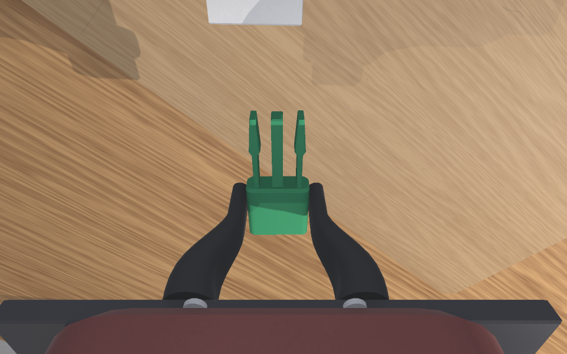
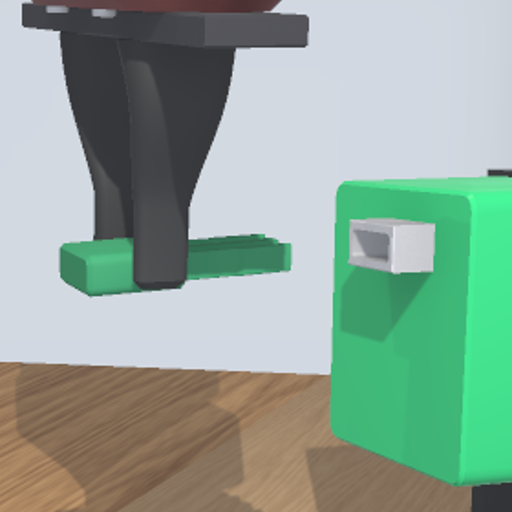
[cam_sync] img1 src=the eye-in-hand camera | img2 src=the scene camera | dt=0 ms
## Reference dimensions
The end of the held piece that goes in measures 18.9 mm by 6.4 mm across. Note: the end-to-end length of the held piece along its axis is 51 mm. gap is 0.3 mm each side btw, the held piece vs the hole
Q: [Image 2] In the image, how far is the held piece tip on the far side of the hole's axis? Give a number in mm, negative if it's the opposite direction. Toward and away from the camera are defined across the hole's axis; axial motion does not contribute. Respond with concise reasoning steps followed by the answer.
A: Image 2: leading end at (276, 251), hole at (370, 245)
Image 1: leading end at (276, 115), hole at (257, 21)
Let g be the gap along the axis, d the offset away from image 2's camera, and s the offset downward in image 2
s ≈ 0.5 mm
In image 2 it looks 22.0 mm out along the axis: 0.89 g + 0.45 d = 22.0
In image 1 it looks 5.0 mm across the axis (right is positive): -0.97 d + 0.23 s = 5.0
Solving: g = 27.3 mm, d = -5.0 mm
Answer: -5.0

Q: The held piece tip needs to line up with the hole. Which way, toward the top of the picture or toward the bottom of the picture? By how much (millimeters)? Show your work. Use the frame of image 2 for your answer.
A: Leading end at (276, 251), hole at (370, 245)
Gap along the axis ≈ 27.1 mm
Pushed straight in, it lands at (379, 247)
Its miss has a component of 2.3 px toward the bottom of the picture
Scale that way ≈ 4.17 px/mm
Offset = 2.3 / 4.17 = 0.6 mm
Answer: up, 0.6 mm

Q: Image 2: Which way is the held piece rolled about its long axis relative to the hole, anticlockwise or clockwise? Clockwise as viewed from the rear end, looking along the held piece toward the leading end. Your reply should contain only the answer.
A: clockwise

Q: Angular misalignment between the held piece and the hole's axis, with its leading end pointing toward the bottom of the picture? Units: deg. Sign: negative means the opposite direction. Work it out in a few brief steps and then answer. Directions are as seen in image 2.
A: Leading end at (276, 251)
50 mm back along its center line: (75, 269)
If it were straight, that would be at (75, 260)
The difference has a component of 9.4 px toward the bottom of the picture
At about 4.42 px/mm, that's 9.4 / 4.42 = 2.1 mm
Its rear end leans asin(2.1 / 50) = 2° that way, so its leading end points toward the top of the picture
Answer: -2
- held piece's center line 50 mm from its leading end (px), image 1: (278, 226)
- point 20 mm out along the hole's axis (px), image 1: (260, 92)
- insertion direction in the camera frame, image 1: [0.00, -0.82, -0.57]
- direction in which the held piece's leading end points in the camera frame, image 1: [0.00, -0.80, -0.60]
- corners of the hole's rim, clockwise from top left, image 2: (352, 228), (389, 234), (388, 263), (351, 257)
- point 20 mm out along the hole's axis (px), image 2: (295, 248)
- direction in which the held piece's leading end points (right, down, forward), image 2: [0.95, -0.13, 0.27]
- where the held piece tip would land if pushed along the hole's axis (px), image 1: (276, 21)
